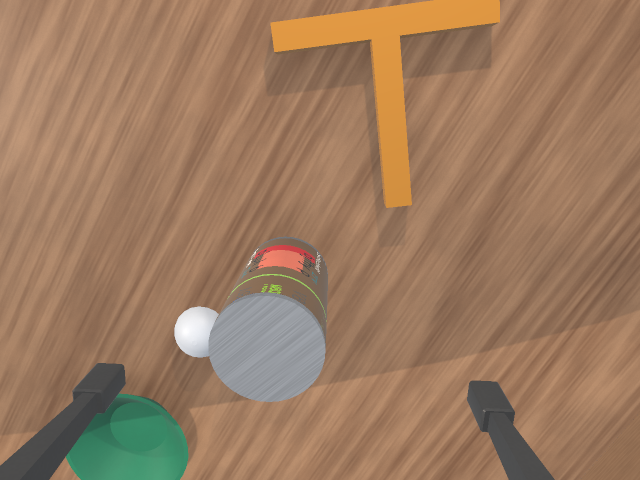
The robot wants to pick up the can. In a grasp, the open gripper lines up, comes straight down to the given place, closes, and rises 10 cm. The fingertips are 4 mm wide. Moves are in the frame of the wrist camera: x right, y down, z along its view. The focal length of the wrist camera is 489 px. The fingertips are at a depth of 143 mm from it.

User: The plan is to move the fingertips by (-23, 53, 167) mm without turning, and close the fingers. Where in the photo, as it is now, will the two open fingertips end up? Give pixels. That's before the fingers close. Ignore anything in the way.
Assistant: (193, 385) and (350, 393)

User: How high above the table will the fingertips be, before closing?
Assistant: 96 mm

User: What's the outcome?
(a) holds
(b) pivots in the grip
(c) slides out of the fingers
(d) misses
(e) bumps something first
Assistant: d
